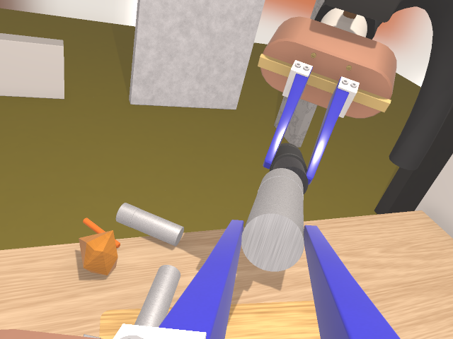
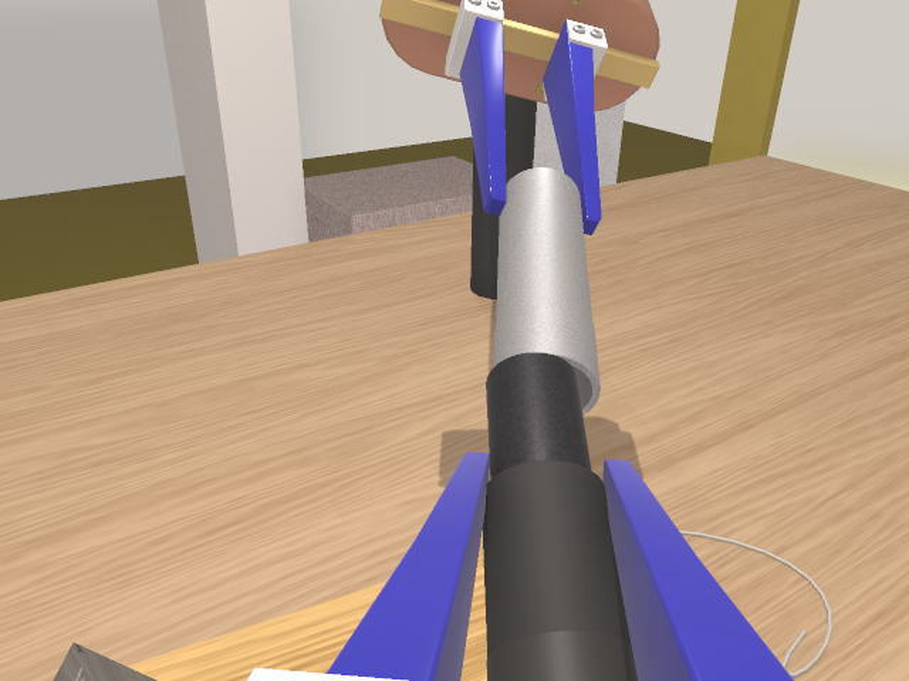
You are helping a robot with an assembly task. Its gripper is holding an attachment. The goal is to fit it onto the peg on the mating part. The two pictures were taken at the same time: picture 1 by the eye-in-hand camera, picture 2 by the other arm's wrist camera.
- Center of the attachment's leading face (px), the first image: (281, 188)
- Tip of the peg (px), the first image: (290, 183)
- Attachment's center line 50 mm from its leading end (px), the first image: (277, 213)
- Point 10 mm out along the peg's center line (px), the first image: (291, 187)
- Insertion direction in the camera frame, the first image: [0.12, -0.24, 0.96]
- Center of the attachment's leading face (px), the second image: (546, 392)
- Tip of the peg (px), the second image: (531, 383)
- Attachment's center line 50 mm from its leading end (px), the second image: (542, 273)
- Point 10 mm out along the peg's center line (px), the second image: (528, 355)
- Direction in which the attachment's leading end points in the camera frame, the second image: [-0.06, 0.71, -0.70]
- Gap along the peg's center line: 1.1 mm
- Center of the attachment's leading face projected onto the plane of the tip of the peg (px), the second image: (546, 395)
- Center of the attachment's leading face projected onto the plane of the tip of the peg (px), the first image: (281, 188)
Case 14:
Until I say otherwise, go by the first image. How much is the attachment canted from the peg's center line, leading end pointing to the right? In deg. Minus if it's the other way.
4
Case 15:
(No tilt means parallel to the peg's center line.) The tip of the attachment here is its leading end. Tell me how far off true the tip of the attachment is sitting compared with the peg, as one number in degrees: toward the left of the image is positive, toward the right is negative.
-4°
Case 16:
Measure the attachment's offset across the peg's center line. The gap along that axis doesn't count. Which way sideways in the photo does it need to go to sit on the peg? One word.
right
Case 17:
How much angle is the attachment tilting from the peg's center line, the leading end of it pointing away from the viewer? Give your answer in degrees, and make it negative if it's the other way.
1
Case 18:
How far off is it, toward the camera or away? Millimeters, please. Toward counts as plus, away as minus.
-2.4 mm
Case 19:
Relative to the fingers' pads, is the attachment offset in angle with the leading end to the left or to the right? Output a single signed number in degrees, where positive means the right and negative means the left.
4
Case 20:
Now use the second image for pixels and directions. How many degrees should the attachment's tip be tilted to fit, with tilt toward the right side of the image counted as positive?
4°
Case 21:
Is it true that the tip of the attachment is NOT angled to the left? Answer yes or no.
no
